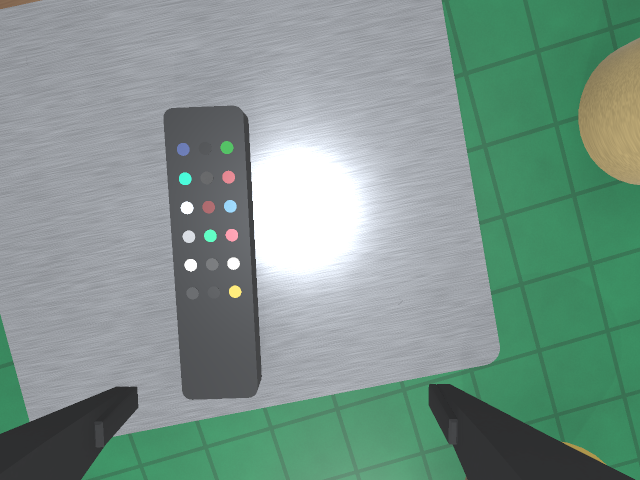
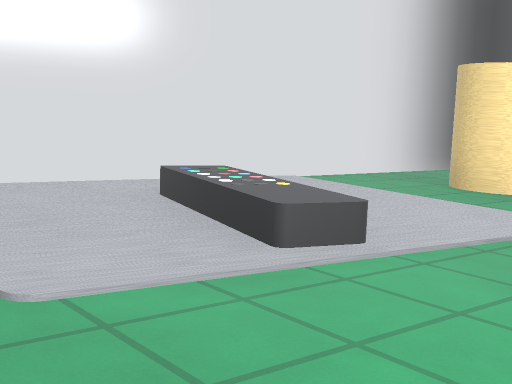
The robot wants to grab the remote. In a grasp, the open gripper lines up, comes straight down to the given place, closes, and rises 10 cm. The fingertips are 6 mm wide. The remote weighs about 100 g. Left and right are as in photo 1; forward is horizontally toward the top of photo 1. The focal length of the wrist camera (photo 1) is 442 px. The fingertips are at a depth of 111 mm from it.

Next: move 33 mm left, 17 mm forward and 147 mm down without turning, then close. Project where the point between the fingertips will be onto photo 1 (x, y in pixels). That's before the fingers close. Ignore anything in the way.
(248, 254)

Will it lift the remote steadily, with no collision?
No

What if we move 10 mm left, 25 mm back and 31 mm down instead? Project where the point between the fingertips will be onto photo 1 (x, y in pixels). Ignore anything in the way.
(261, 428)

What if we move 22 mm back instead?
(283, 479)
